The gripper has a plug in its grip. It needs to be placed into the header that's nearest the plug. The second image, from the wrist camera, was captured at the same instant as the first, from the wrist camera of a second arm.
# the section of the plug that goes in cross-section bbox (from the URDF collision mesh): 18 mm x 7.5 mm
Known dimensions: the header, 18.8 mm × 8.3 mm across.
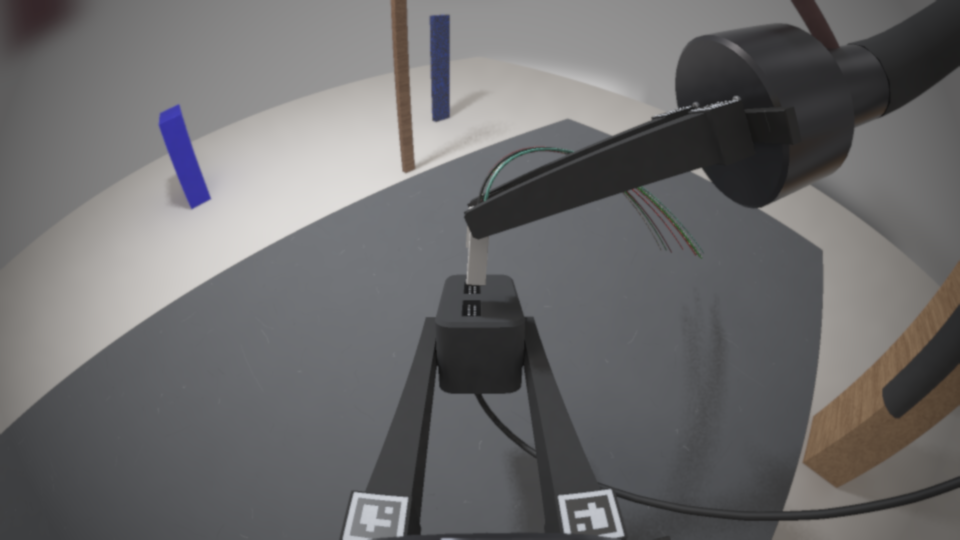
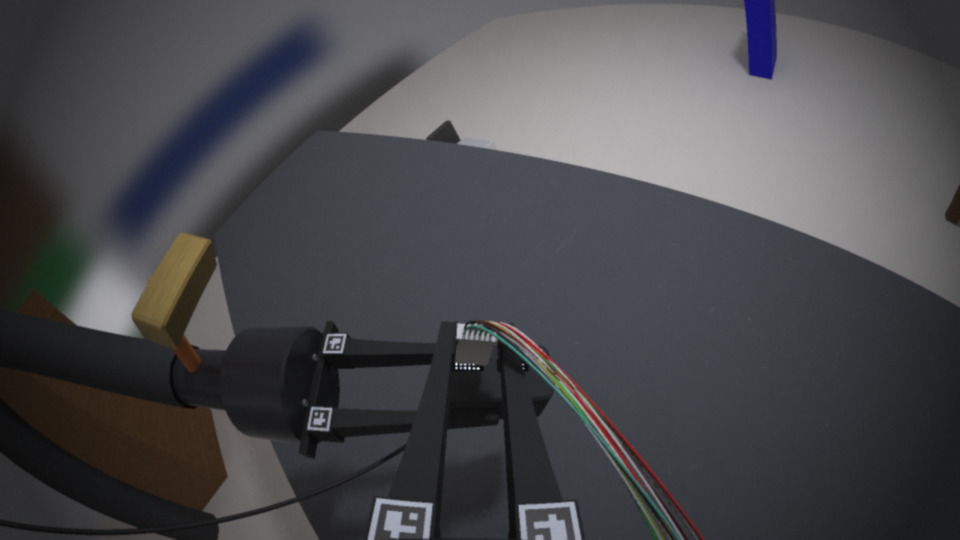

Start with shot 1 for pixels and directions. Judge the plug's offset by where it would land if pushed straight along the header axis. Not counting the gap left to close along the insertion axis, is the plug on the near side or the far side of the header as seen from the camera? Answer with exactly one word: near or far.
far

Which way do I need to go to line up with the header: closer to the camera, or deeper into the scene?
Closer to the camera.

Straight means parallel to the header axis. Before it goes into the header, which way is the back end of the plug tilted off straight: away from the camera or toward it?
The back end is tilted 4° away from the camera.

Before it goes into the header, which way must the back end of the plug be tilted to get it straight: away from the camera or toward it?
The back end must be tilted 4° toward the camera.

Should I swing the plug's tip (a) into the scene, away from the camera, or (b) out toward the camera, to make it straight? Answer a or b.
a

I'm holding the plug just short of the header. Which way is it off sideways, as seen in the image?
Right.

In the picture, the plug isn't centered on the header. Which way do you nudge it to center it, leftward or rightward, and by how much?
Leftward, 2.2 mm

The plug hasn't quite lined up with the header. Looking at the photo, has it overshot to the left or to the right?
It has overshot to the right.

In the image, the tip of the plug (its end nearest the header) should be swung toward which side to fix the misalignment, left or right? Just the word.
right

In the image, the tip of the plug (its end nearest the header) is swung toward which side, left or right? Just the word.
left
